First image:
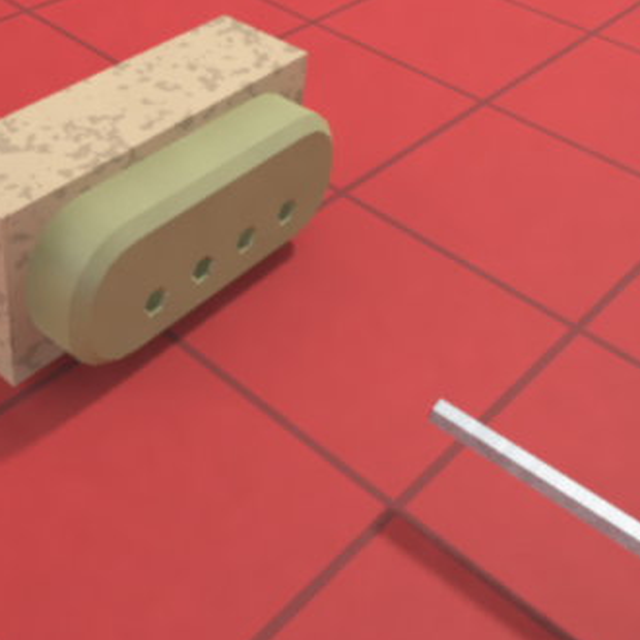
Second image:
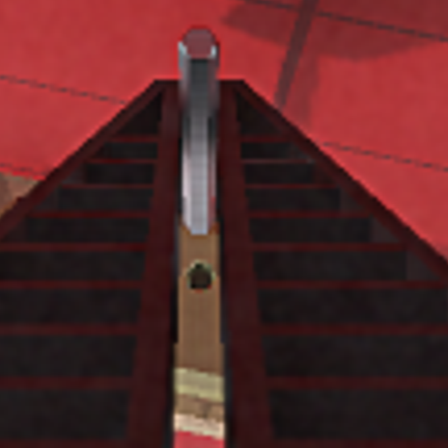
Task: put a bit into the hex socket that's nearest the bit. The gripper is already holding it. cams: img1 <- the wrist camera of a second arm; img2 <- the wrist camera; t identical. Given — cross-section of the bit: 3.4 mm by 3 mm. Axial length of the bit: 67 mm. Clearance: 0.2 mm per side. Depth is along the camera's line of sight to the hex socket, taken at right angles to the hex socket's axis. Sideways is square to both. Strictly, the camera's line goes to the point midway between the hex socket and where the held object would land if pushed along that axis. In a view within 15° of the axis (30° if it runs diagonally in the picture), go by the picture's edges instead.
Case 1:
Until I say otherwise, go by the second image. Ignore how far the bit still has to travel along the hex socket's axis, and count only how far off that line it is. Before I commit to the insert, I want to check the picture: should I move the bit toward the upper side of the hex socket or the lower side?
Move it toward the upper side in the picture.
